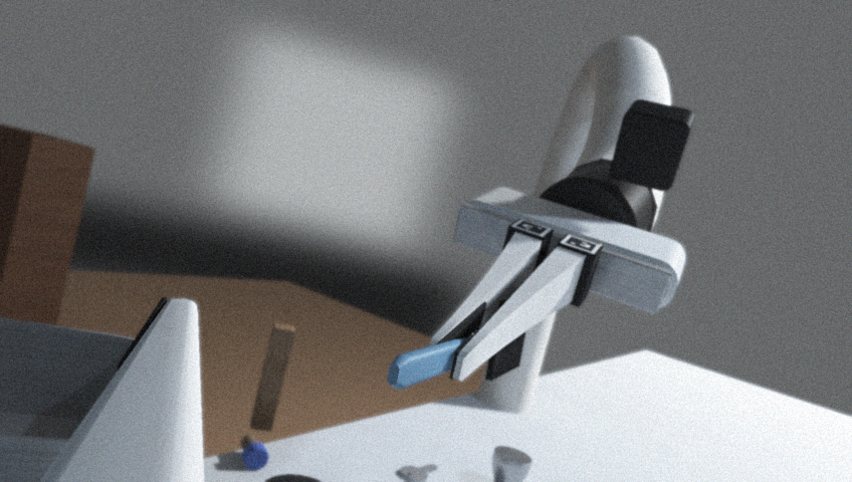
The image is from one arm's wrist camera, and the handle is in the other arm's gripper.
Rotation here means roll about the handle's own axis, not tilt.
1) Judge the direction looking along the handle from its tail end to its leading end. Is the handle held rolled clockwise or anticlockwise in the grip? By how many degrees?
Clockwise, 9 deg
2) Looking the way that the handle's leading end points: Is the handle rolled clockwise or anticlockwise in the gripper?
Clockwise
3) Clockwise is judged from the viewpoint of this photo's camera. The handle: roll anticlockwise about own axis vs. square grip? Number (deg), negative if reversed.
+9
